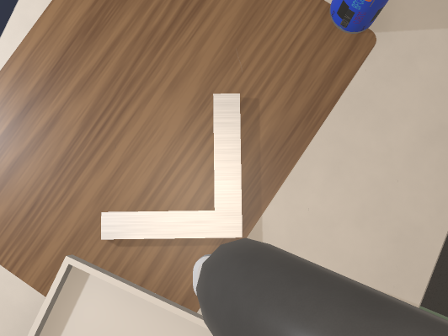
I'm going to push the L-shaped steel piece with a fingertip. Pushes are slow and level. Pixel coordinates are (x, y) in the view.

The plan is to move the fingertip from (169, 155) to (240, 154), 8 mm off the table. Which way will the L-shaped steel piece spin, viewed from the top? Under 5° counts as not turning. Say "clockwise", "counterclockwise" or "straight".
clockwise
